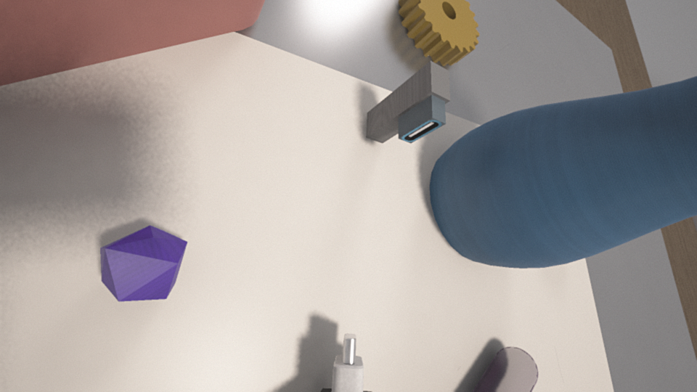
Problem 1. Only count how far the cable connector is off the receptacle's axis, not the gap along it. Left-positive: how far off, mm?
24.6 mm

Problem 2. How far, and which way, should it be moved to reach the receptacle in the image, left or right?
24.6 mm right

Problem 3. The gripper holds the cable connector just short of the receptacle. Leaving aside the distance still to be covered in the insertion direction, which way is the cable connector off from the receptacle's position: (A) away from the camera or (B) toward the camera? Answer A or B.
A
